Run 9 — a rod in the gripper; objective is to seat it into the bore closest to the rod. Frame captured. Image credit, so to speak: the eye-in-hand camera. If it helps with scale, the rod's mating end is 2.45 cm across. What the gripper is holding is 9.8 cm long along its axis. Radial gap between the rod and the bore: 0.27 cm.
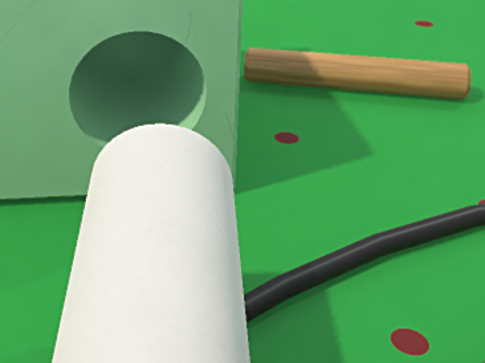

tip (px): (161, 185)
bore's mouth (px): (137, 95)
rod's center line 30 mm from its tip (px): (154, 309)
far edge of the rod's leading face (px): (171, 243)
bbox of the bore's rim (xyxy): [69, 31, 206, 154]
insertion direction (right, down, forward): [-0.04, -0.39, 0.92]
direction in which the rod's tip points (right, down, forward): [0.10, -0.40, 0.91]
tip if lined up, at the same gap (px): (153, 186)
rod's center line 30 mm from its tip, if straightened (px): (184, 308)
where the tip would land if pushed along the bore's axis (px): (144, 94)
